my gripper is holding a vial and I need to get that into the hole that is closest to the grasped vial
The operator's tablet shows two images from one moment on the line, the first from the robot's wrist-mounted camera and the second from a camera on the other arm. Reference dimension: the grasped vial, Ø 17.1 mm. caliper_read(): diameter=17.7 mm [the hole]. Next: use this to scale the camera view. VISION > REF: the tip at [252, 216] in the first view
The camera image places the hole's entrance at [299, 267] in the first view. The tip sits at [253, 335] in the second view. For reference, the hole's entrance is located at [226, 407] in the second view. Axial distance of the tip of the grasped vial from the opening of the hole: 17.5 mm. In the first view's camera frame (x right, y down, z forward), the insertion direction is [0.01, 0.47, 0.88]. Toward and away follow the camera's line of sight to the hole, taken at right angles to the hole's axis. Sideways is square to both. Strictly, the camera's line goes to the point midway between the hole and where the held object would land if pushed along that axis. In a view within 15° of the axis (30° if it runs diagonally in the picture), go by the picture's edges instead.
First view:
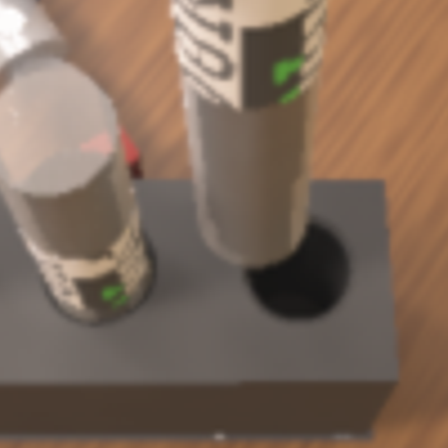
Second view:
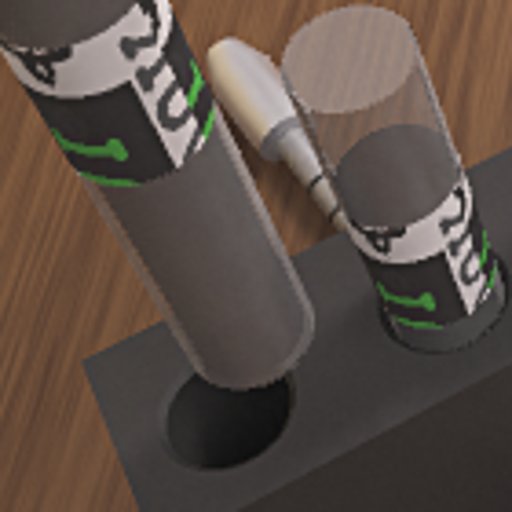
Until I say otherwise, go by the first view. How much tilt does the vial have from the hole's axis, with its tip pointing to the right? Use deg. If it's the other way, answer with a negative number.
1.2
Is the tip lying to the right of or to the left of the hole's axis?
left
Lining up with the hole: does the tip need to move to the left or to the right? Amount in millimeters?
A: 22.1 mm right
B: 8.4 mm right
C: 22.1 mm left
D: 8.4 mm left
B
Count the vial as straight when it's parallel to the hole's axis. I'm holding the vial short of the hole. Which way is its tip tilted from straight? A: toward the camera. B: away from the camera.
A
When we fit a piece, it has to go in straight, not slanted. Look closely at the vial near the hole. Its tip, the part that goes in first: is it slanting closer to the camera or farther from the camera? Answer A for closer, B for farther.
A
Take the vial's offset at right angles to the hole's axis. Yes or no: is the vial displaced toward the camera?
No
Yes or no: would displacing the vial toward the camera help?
Yes
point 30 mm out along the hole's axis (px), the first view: [308, 207]
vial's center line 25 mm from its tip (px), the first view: [251, 147]
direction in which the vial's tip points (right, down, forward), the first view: [0.03, 0.51, 0.86]
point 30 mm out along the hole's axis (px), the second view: [159, 301]
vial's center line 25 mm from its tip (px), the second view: [203, 243]
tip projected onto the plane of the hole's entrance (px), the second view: [287, 395]
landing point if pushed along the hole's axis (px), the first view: [251, 251]
